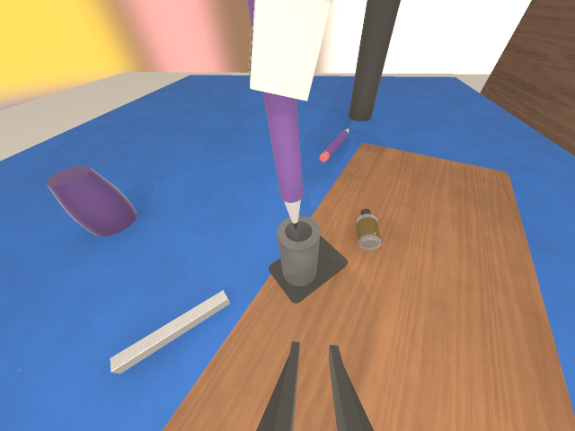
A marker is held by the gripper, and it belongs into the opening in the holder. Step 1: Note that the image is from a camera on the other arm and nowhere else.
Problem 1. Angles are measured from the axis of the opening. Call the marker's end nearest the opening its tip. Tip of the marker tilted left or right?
Right
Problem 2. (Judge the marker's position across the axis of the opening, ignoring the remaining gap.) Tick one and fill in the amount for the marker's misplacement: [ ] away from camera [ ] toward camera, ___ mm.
Toward camera, 3.9 mm
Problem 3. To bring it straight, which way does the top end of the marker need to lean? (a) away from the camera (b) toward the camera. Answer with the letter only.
b
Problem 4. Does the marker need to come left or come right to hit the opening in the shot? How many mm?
Right, 1.9 mm
